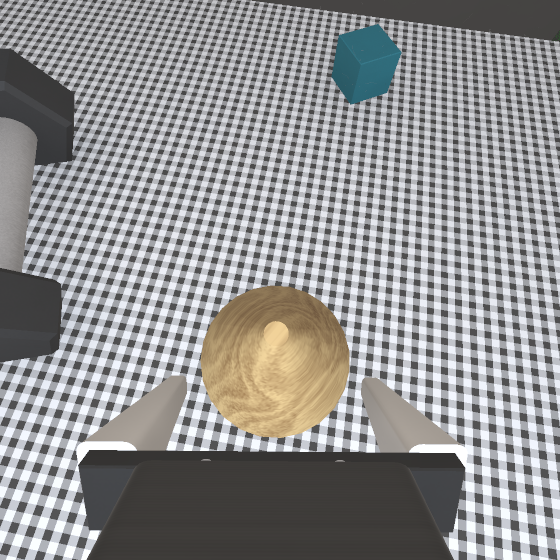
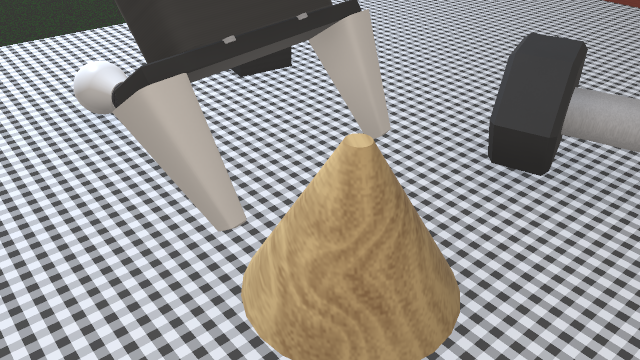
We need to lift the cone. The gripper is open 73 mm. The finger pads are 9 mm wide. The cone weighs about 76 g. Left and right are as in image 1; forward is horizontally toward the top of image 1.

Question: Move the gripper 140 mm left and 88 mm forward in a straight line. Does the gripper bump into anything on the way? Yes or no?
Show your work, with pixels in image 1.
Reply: Path of the gripper's tip: [274, 385] to [0, 203]
Height above the table: 42 mm to 42 mm
After 24 mm, a finger hits the cone at [312, 361].
Answer: Yes
